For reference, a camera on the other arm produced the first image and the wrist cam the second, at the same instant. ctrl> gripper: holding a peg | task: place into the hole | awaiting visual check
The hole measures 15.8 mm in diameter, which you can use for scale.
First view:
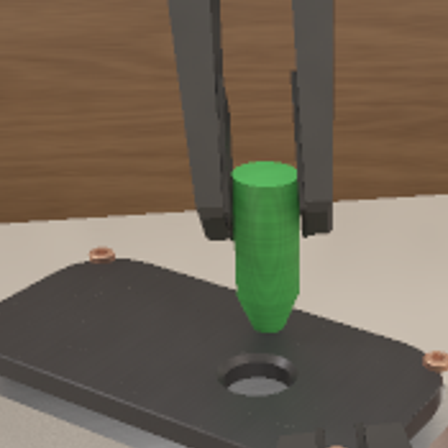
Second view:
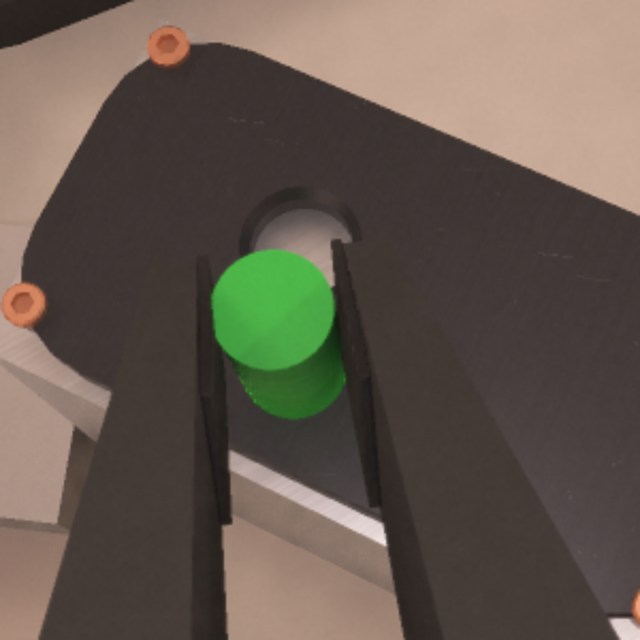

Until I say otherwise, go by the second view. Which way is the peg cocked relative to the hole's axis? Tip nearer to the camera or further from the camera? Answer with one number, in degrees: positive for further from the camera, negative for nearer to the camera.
0

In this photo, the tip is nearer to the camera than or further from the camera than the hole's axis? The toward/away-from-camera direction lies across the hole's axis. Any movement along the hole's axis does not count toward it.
nearer

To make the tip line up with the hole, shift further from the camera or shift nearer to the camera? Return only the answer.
further
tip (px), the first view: (268, 325)
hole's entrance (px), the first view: (257, 373)
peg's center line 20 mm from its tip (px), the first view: (267, 251)
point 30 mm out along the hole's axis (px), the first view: (254, 255)
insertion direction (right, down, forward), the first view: [-0.04, 0.80, 0.59]
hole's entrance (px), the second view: (300, 244)
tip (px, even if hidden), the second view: (300, 380)
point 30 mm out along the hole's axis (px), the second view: (280, 173)
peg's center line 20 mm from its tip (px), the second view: (286, 347)
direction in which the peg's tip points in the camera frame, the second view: [0.08, 0.27, 0.96]
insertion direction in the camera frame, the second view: [0.08, 0.27, 0.96]
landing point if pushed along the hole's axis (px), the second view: (300, 381)
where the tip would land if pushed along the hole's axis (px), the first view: (268, 328)
